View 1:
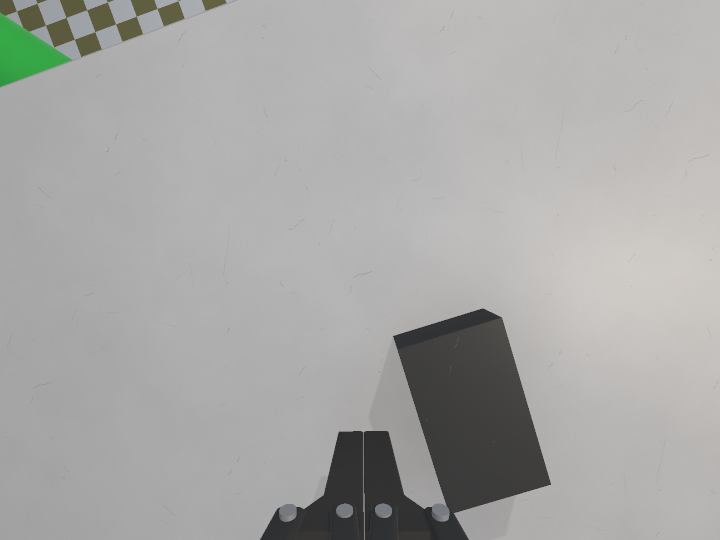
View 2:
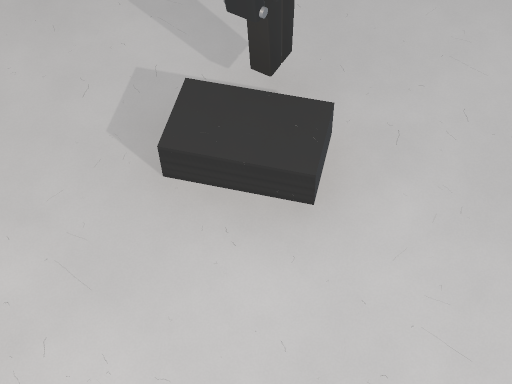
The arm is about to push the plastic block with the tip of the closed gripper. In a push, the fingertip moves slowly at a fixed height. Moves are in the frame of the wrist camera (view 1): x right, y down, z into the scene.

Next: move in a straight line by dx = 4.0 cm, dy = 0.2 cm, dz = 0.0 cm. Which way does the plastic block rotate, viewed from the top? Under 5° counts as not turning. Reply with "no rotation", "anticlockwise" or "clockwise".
anticlockwise

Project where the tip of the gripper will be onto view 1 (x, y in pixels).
[464, 450]

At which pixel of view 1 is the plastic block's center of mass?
[467, 405]
